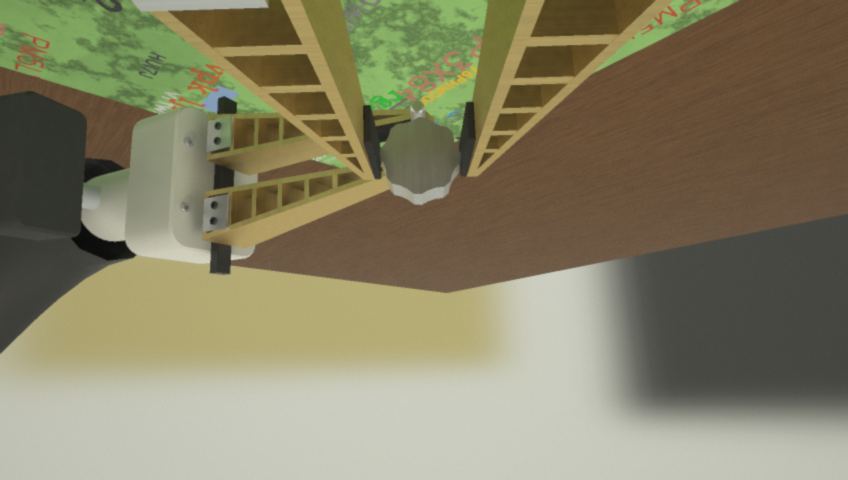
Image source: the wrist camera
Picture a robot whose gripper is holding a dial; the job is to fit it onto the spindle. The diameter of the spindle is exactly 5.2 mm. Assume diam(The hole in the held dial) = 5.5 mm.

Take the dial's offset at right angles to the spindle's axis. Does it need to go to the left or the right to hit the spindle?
left

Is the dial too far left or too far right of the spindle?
right

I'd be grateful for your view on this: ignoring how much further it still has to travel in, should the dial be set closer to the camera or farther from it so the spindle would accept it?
farther

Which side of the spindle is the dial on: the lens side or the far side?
the lens side
